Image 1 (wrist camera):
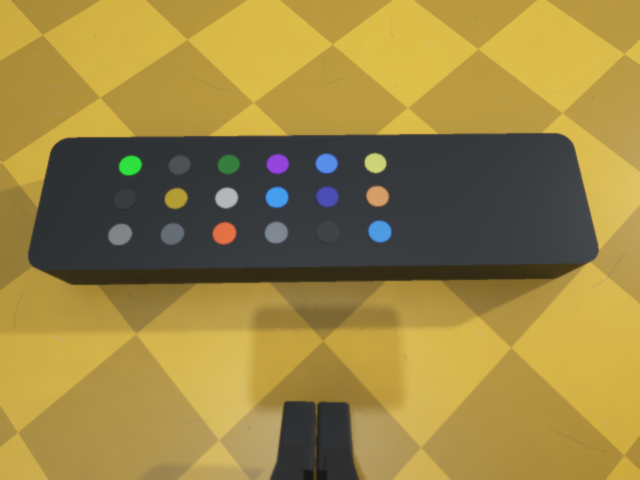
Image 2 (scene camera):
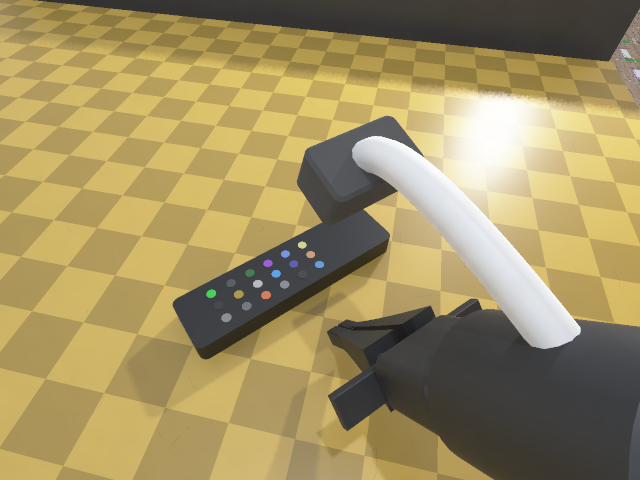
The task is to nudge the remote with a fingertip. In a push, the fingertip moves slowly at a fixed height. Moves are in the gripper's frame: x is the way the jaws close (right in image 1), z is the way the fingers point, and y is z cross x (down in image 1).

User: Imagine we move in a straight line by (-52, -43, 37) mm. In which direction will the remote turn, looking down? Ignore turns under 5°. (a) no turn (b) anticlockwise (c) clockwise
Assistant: c

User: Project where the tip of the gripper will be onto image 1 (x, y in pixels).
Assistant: (158, 222)

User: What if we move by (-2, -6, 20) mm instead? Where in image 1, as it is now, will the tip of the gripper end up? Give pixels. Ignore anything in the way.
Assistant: (311, 355)

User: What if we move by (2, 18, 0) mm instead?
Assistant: (321, 464)
